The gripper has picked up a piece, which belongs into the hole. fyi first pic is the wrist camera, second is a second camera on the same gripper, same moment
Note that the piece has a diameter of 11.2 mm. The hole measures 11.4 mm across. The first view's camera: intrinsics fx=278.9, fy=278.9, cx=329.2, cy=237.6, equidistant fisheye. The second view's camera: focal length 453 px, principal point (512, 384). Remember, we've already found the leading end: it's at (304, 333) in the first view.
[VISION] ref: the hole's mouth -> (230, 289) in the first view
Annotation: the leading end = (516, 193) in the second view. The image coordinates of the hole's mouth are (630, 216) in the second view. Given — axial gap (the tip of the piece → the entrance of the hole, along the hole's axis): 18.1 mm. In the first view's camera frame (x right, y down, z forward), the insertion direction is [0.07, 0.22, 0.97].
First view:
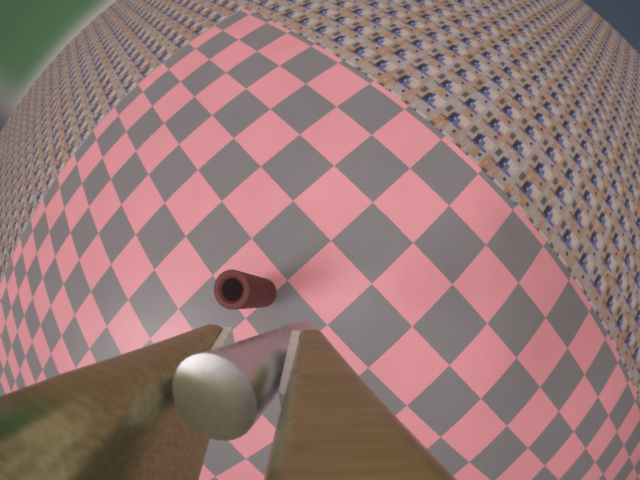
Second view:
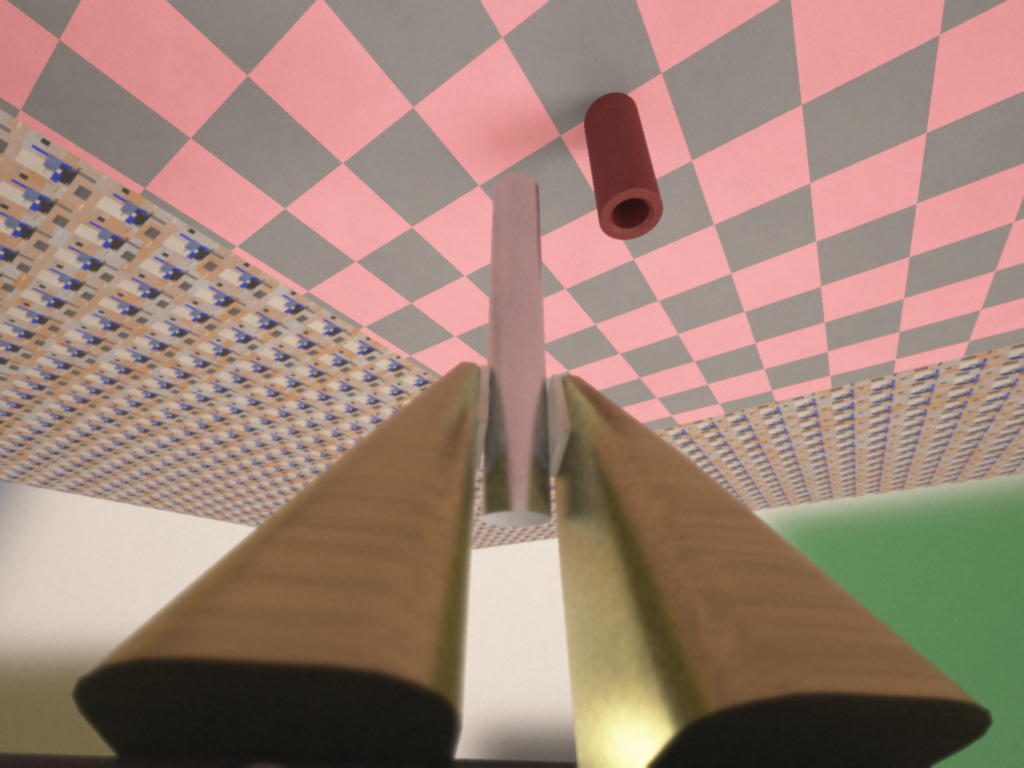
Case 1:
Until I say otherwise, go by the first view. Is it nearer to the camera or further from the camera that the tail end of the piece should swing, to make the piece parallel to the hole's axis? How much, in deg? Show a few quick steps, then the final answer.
If it were straight, the piece would be seen about 11° from end-on
It's seen about 10° from end-on
Its tail end leans 11 - 10 = 1° nearer to the camera, so its leading end points further from the camera
Answer: 1° further
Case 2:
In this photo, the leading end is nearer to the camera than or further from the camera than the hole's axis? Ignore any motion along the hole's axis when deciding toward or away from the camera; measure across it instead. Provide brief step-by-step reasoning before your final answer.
The first view: leading end at (304, 333), hole at (230, 289)
The second view: leading end at (516, 193), hole at (630, 216)
Let g be the gap along the axis, d the offset away from the first view's camera, and s the offset downward in the first view
s ≈ 22.1 mm
In the first view it looks -28.7 mm out along the axis: 0.41 g + 0.9 d - 0.18 s = -28.7
In the second view it looks -13.1 mm out along the axis: 0.67 g + 0.28 d - 0.68 s = -13.1
Solving: g = 17.7 mm, d = -35.5 mm
Answer: Nearer
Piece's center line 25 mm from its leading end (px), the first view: (292, 342)
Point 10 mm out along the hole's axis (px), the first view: (222, 288)
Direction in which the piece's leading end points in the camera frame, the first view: [0.05, 0.23, 0.97]
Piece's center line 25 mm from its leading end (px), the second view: (516, 270)
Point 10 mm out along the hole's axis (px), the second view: (635, 240)
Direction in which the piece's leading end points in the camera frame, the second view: [0.00, -0.87, 0.48]
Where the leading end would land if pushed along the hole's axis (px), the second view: (515, 147)
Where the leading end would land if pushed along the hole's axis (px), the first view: (310, 328)
